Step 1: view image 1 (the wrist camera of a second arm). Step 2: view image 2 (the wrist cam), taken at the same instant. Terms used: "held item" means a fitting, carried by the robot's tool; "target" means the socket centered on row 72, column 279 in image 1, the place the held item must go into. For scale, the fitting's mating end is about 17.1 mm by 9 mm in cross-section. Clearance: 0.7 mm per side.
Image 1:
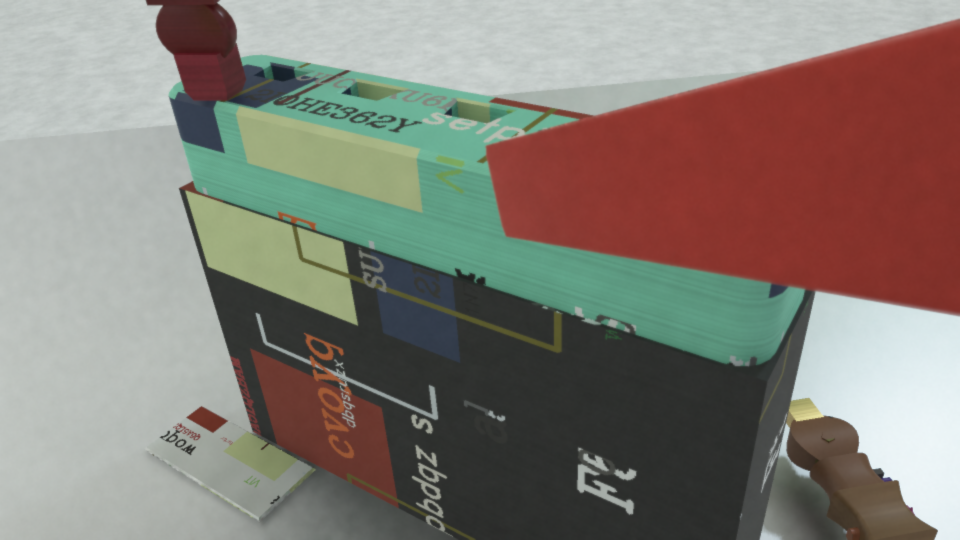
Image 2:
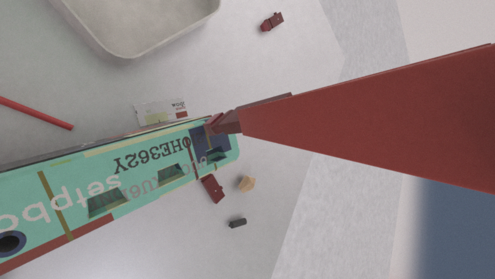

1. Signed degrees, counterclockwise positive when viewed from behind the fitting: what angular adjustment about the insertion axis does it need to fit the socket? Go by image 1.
-23
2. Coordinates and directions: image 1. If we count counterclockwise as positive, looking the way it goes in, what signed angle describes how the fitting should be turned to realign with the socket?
-23°
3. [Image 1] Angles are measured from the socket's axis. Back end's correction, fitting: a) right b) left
a
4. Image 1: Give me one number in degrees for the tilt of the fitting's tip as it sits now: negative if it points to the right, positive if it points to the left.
-2°
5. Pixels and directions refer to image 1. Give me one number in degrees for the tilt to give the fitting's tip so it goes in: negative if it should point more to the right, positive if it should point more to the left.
+2°
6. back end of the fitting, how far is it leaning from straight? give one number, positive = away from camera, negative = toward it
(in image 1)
-3°
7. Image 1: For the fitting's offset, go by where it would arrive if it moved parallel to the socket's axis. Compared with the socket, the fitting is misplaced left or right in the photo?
Left
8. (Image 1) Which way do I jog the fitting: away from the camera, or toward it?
away
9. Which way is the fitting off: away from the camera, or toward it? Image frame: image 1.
toward
